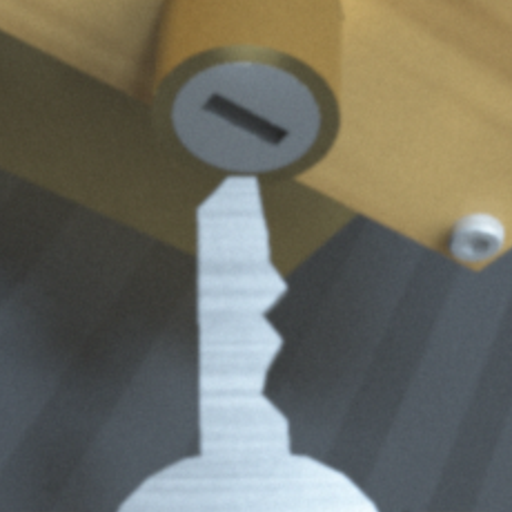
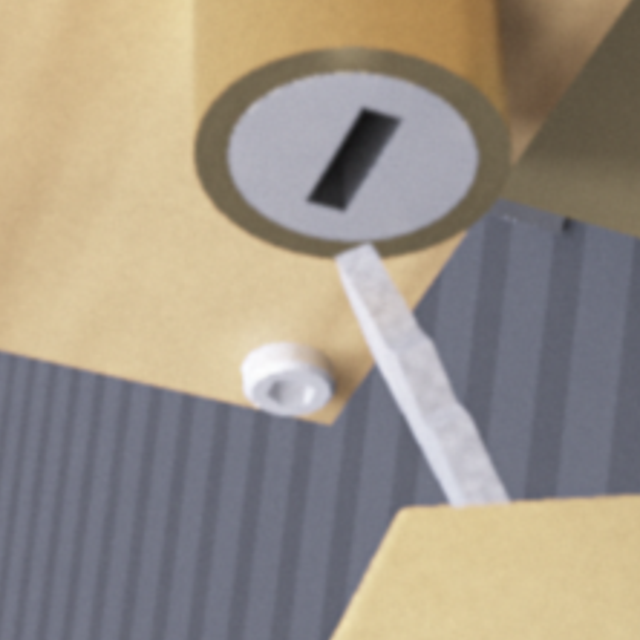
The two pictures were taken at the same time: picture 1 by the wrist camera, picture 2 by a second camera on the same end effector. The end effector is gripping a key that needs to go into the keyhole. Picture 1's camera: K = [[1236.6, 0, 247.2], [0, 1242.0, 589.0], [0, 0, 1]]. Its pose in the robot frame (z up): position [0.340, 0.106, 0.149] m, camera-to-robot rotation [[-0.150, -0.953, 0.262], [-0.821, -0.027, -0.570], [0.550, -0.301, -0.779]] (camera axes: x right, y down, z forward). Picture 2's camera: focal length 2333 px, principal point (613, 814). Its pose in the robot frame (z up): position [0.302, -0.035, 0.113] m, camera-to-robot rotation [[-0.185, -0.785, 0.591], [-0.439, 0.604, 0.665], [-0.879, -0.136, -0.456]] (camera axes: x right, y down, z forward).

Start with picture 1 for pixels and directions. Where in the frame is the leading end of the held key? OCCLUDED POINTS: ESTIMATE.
(242, 181)
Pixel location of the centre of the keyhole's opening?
(246, 120)
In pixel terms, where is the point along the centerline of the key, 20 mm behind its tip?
(245, 390)
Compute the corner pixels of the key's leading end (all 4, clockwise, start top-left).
(229, 177), (255, 177), (255, 185), (229, 185)
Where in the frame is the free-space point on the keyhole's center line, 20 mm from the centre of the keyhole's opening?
(235, 290)
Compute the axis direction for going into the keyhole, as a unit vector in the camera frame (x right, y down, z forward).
[0.05, -0.92, 0.39]
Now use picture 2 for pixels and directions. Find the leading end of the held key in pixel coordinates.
(357, 265)
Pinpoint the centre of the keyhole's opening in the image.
(353, 160)
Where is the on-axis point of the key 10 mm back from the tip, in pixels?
(423, 388)
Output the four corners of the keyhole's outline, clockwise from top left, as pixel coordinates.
(362, 105), (405, 118), (345, 212), (304, 201)
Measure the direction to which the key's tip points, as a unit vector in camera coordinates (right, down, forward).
[-0.41, -0.79, 0.46]
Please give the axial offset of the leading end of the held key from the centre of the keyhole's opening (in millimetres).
7.5 mm
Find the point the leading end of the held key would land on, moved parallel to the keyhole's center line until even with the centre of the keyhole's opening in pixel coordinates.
(353, 160)
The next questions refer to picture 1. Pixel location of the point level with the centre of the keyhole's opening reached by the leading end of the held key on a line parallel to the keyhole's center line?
(246, 120)
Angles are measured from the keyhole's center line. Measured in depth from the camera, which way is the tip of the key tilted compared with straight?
Toward the camera
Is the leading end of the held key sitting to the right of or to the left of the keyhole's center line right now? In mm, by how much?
0.0 mm
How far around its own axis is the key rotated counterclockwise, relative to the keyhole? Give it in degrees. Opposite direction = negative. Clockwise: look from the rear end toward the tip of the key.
+34
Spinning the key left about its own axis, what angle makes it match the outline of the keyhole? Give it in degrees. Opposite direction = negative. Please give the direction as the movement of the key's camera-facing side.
-34
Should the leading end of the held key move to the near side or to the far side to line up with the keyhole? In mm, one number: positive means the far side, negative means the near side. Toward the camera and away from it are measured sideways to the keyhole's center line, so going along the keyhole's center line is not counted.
0.0
